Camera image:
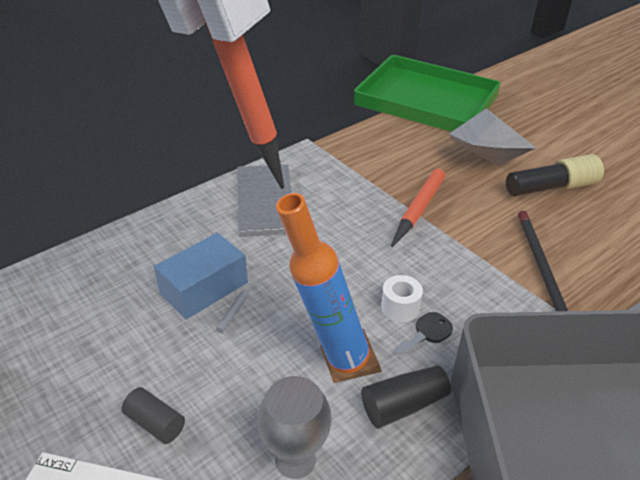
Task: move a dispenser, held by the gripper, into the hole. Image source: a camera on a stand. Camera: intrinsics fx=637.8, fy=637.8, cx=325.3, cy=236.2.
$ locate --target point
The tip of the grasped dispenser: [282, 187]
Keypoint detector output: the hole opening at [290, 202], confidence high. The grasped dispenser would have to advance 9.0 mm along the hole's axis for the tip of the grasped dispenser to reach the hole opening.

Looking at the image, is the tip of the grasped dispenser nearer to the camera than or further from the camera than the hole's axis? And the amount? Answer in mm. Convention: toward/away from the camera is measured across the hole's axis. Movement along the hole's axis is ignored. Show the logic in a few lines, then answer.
Leading end at [282, 187], hole at [290, 202]
Gap along the axis ≈ 9.0 mm
Pushed straight in, it lands at [288, 201]
Its miss has a component of 1.6 px further from the camera
Scale that way ≈ 1.4 px/mm
Offset = 1.6 / 1.4 = 1.1 mm
Answer: 1.1 mm further

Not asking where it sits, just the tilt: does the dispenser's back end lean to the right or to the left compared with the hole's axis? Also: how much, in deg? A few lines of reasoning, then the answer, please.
Leading end at [282, 187]
50 mm back along its center line: [248, 93]
If it were straight, that would be at [246, 94]
The difference has a component of 2.0 px to the right
At about 2.54 px/mm, that's 2.0 / 2.54 = 0.8 mm
Its back end leans asin(0.8 / 50) = 1° that way, so its leading end points to the left
Answer: 1° right
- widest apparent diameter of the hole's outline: 23 px
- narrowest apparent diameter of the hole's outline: 15 px
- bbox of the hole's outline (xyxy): [279, 194, 301, 211]
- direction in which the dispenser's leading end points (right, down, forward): [0.23, 0.69, 0.69]
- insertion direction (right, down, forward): [0.24, 0.68, 0.69]
